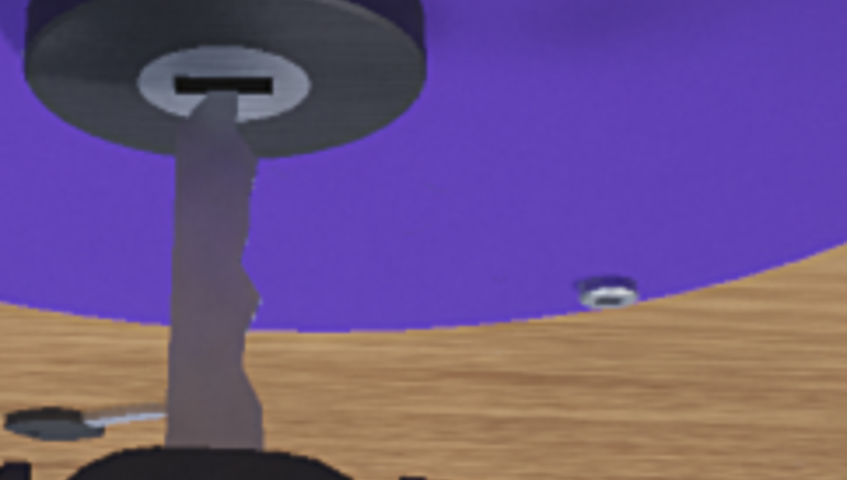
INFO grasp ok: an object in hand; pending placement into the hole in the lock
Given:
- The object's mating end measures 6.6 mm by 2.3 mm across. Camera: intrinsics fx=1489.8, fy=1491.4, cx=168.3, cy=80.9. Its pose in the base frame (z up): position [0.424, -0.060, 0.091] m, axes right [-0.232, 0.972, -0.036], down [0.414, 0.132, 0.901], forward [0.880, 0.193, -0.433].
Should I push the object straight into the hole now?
No. Twist the object 2.4° anticlockwise, as seen from its back end. Then guide it straight in.

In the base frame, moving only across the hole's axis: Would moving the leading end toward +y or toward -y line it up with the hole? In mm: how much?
0.0 mm

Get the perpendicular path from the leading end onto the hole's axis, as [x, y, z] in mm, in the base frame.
[0.0, 0.0, 0.0]

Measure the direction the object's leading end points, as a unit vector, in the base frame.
[0.00, 0.00, -1.00]

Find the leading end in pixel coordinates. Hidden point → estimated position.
(223, 97)

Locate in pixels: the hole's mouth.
(223, 85)

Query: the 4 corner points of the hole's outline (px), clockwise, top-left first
(173, 75), (273, 76), (272, 94), (174, 93)

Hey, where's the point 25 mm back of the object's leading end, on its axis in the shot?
(215, 441)

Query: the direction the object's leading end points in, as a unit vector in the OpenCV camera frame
[0.04, -0.90, 0.43]

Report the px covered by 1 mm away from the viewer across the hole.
5.9

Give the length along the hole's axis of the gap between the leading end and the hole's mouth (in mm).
1.1 mm

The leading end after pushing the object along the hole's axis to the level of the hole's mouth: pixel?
(223, 84)

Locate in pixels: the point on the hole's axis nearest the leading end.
(223, 98)

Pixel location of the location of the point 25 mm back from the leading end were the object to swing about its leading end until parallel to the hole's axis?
(215, 441)

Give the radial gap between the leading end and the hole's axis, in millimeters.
0.0 mm

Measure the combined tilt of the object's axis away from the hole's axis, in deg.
0.0°
